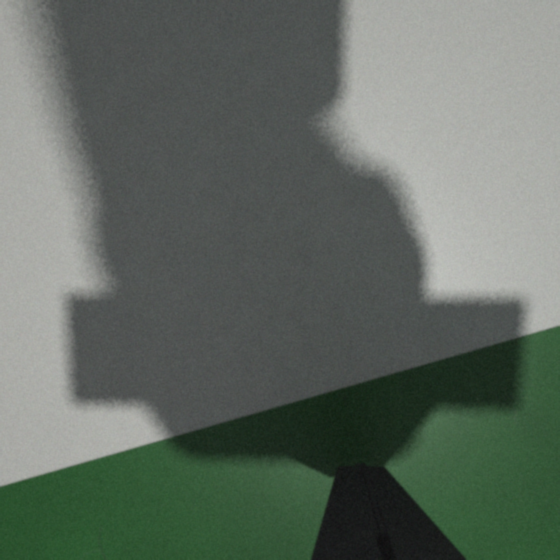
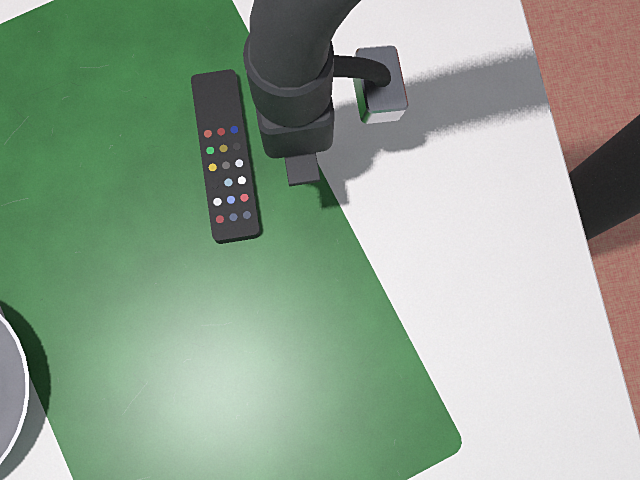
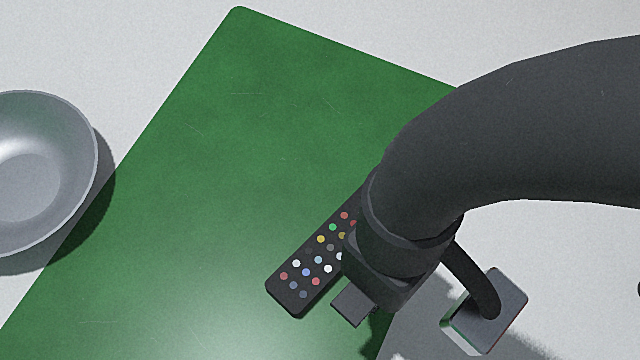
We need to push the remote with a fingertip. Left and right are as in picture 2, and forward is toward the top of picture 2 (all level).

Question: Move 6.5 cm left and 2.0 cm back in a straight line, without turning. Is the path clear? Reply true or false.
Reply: false
